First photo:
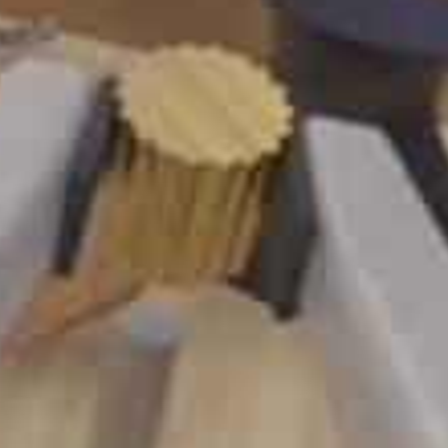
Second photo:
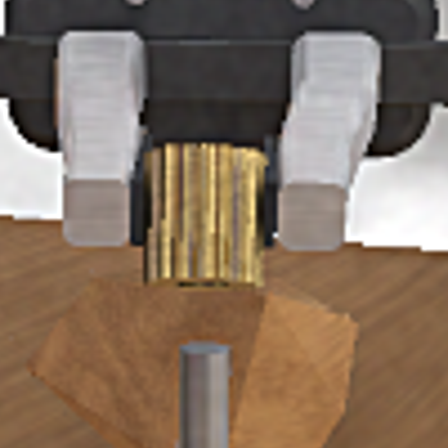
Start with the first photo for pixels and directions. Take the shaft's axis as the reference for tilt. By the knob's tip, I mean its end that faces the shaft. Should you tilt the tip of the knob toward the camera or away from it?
toward

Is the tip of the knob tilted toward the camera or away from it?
away

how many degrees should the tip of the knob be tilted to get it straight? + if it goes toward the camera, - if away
+17°

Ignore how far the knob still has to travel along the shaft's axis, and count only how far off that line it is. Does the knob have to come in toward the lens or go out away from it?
in
